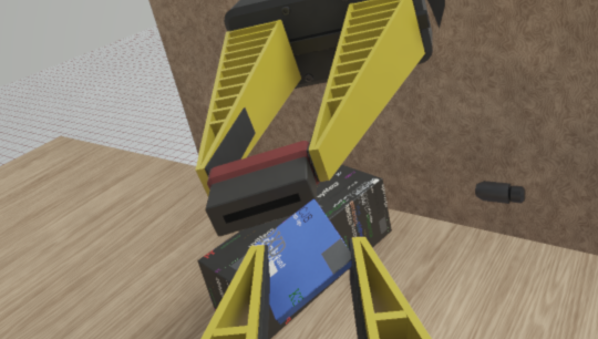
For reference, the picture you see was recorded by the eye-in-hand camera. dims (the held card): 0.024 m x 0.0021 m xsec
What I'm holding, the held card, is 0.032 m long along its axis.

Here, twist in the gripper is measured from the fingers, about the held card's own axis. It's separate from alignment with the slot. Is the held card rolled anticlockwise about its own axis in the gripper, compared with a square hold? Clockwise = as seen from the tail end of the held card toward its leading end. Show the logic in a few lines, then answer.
Across its leading end, its midline runs from (250,251) to (315,200)
Square in the fingers, that would run from (243,235) to (321,216)
So it's rolled about 30° anticlockwise
Answer: yes
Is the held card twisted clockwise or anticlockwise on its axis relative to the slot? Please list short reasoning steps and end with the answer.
Across its leading end, its midline runs from (250,251) to (315,200)
Matched to the slot, that would run from (245,244) to (319,207)
So it's rolled about 14° anticlockwise
Answer: anticlockwise
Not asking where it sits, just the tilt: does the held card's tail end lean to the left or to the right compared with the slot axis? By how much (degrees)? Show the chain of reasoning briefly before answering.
Leading end at (283,225)
30 mm back along its center line: (315,285)
If it were straight, that would be at (281,300)
The difference has a component of 33.1 px to the right
At about 3.99 px/mm, that's 33.1 / 3.99 = 8.3 mm
Its tail end leans asin(8.3 / 30) = 16° that way, so its leading end points to the left
Answer: 16 deg right
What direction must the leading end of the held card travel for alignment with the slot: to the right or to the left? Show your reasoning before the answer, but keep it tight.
Leading end at (283,225), slot at (262,208)
Gap along the axis ≈ 11.7 mm
Pushed straight in, it lands at (283,203)
Its miss has a component of 21.5 px to the right
Scale that way ≈ 3.16 px/mm
Offset = 21.5 / 3.16 = 6.8 mm
Answer: left
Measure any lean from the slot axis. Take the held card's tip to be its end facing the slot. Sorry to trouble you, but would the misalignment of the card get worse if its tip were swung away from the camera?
Yes
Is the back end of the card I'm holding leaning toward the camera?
Yes.
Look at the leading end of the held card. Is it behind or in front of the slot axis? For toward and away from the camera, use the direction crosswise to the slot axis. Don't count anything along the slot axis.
in front
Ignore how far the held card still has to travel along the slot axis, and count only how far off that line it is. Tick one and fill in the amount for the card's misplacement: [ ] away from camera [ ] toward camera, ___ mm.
Toward camera, 2.2 mm
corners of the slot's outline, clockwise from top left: (222,215), (298,192), (301,201), (226,223)
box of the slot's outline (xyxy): [222, 192, 301, 223]
